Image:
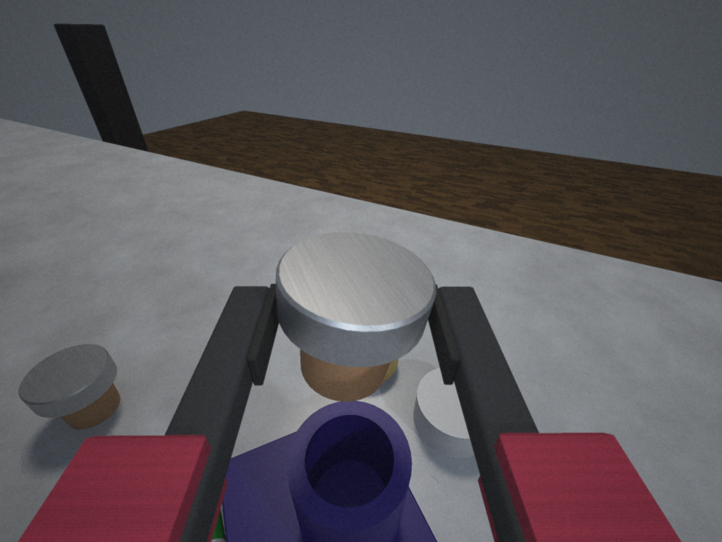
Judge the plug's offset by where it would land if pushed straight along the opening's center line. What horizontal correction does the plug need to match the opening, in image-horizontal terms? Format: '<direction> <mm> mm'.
right 1 mm
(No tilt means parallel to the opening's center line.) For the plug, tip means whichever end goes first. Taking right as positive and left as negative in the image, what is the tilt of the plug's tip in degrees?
-6°
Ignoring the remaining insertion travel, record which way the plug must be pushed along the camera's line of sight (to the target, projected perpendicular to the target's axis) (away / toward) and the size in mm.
Toward, 17 mm
